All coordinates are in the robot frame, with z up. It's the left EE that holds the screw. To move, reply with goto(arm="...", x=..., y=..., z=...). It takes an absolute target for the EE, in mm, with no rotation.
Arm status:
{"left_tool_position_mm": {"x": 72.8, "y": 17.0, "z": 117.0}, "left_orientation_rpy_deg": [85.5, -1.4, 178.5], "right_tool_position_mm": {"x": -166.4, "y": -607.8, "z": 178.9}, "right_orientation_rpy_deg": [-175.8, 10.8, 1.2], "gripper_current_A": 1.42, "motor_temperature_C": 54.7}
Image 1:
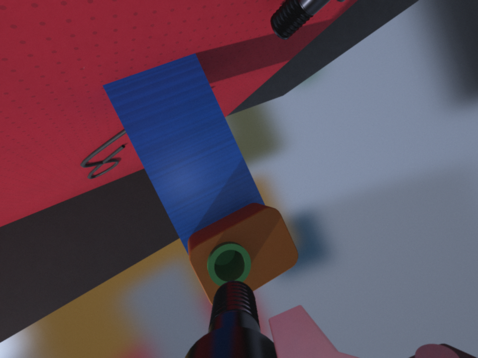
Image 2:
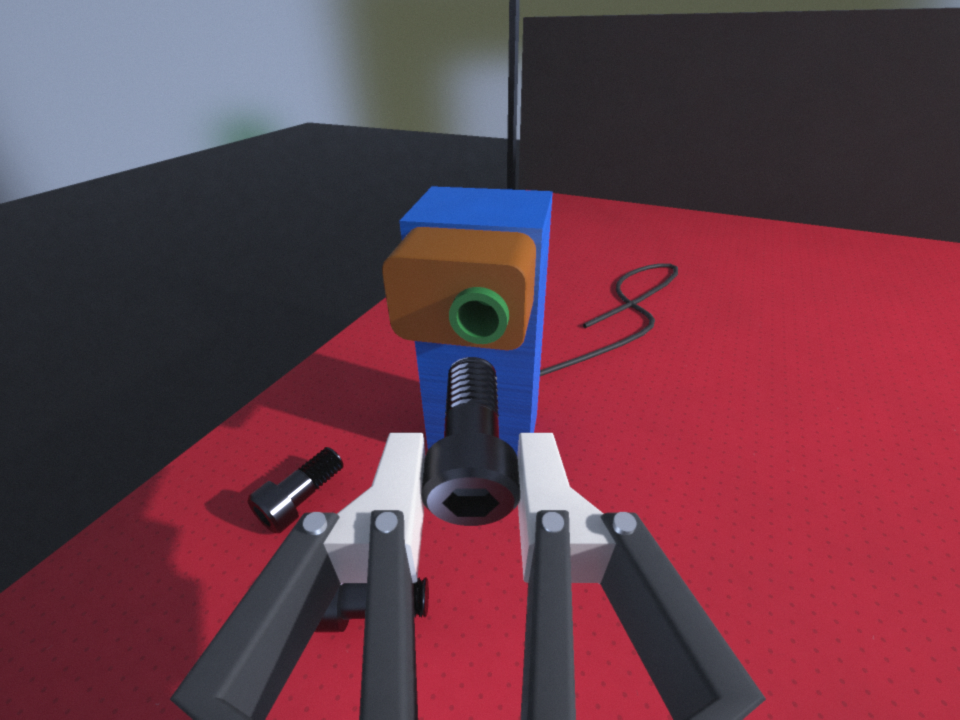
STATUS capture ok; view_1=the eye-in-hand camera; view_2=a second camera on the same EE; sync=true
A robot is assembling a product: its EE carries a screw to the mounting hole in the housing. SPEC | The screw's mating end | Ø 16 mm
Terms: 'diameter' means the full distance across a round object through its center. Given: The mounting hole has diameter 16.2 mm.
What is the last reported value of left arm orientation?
[85.5, -1.4, 178.5]
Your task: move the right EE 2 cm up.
goto(arm="right", x=-166.4, y=-607.8, z=198.9)
